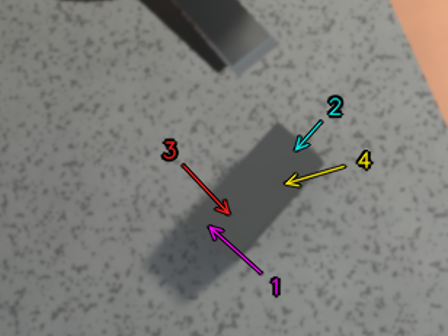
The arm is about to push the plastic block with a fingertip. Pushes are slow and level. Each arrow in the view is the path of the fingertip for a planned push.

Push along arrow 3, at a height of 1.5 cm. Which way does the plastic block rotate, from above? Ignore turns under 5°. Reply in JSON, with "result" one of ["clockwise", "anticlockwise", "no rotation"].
{"result": "anticlockwise"}
